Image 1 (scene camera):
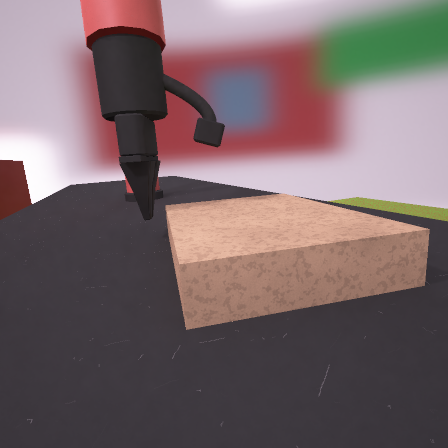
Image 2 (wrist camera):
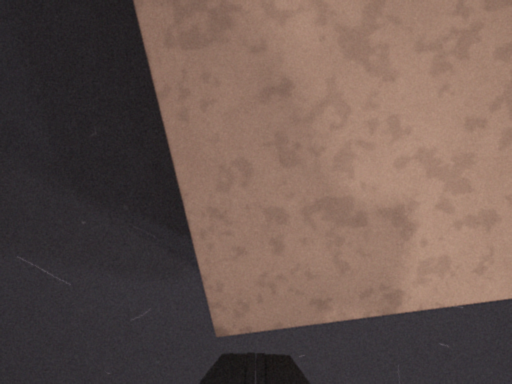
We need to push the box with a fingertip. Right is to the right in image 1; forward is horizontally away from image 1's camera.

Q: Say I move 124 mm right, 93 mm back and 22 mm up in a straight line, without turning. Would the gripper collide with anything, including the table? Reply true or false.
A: true
